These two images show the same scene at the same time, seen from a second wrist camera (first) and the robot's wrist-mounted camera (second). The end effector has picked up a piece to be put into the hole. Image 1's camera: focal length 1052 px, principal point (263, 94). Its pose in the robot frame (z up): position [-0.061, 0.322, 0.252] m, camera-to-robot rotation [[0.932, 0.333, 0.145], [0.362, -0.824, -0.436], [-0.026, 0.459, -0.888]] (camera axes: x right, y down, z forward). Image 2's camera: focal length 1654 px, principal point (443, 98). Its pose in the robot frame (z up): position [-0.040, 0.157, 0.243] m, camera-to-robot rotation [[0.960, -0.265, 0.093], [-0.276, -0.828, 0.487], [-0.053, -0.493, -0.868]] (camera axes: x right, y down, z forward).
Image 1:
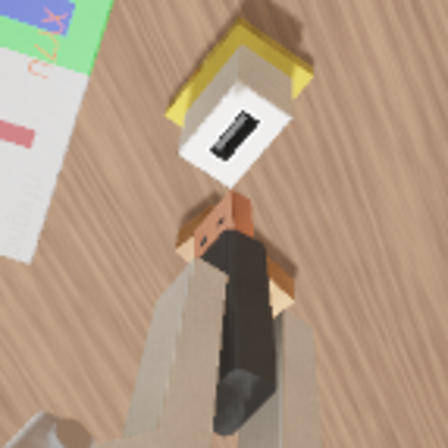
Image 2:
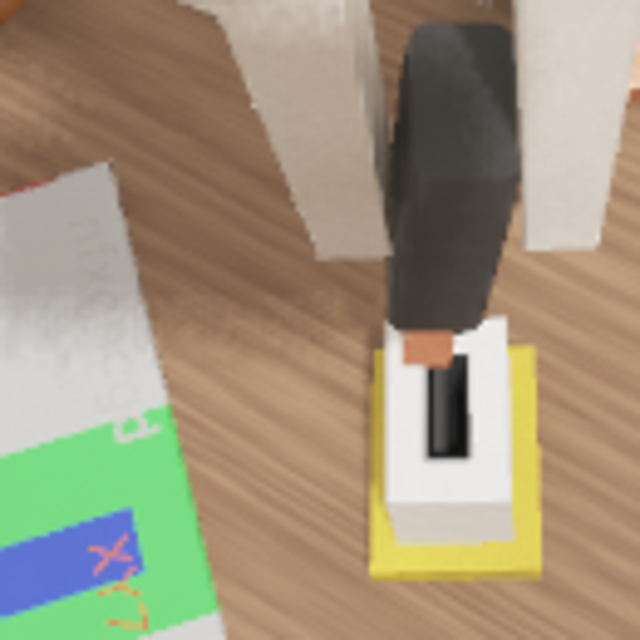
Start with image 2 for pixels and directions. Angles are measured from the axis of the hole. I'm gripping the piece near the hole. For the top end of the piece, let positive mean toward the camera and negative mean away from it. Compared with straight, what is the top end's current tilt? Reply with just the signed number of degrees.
2
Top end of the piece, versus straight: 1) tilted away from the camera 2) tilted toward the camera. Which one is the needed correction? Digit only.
1
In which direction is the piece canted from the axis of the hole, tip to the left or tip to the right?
left
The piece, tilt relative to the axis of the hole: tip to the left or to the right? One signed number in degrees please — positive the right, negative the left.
-7
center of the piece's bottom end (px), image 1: (222, 215)
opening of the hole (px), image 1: (234, 136)
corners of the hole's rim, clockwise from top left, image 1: (242, 109), (261, 122), (226, 163), (207, 151)
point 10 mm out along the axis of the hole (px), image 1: (231, 162)
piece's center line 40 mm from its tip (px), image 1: (231, 388)
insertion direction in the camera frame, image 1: [0.03, -0.46, 0.89]
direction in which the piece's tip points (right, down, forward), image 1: [-0.07, -0.54, 0.84]
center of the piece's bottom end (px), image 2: (424, 309)
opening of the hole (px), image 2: (447, 407)
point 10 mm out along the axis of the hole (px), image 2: (442, 376)
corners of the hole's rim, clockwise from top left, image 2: (425, 355), (468, 354), (469, 460), (426, 461)
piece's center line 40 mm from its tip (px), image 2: (461, 116)
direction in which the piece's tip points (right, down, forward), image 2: [-0.08, 0.48, 0.88]
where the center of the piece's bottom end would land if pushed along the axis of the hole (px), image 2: (440, 408)
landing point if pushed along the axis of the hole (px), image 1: (230, 135)
